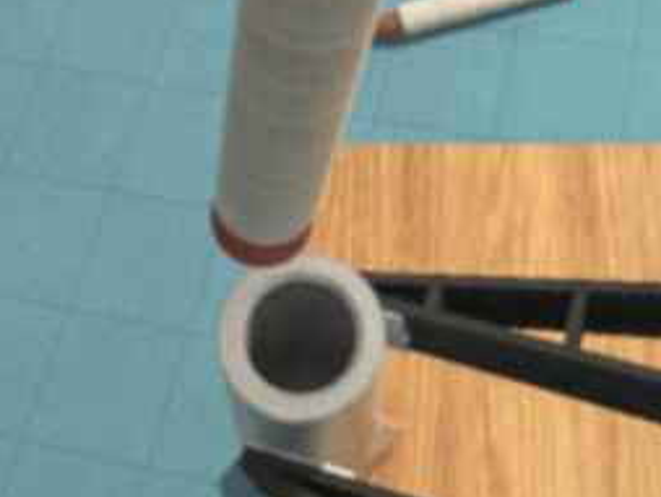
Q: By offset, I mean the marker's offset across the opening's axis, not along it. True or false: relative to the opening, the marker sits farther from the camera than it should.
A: True
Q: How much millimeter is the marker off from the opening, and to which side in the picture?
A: 3.6 mm to the left
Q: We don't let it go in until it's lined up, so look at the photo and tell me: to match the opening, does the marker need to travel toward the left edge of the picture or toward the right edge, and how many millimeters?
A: Toward the right edge, 3.6 mm
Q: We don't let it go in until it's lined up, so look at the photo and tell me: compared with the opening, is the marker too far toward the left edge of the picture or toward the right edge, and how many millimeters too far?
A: Toward the left edge, 3.6 mm
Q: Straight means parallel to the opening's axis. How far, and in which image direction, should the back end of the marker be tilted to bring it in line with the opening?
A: 6.4° to the left
